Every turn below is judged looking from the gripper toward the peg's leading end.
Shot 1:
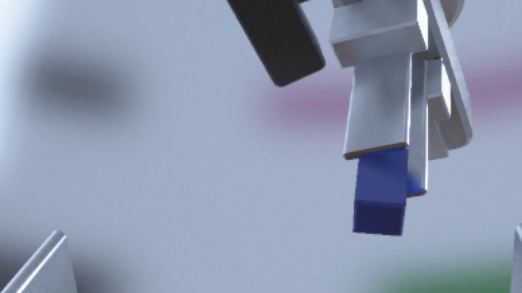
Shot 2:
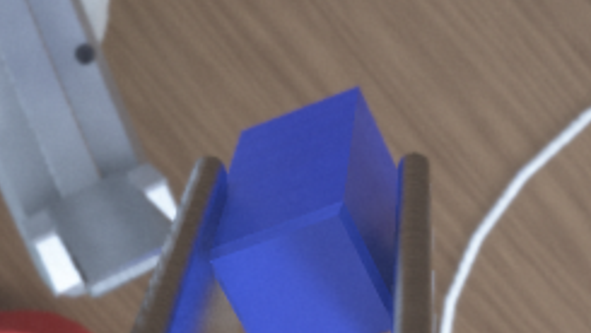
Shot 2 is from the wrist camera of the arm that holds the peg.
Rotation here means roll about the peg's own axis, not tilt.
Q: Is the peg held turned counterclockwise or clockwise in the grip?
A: counterclockwise
